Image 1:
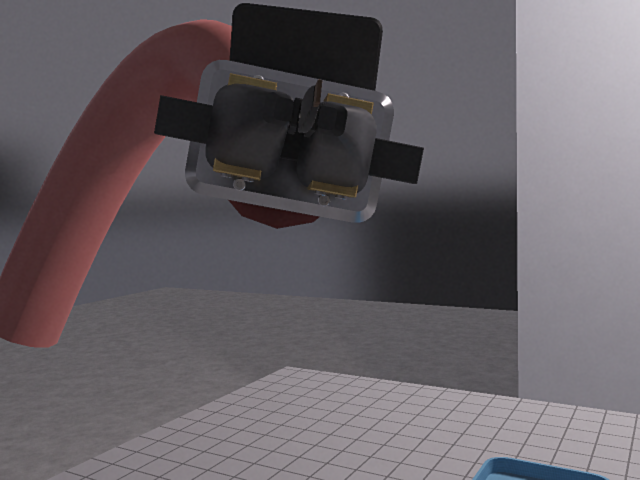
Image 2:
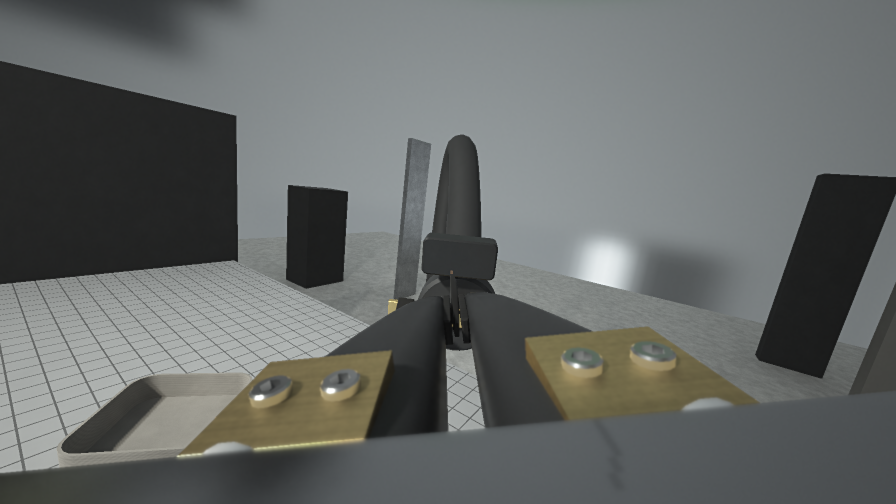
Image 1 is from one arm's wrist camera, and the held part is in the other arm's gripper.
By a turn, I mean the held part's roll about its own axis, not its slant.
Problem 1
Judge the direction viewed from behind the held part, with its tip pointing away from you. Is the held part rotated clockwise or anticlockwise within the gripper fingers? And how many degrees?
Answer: clockwise, 5°
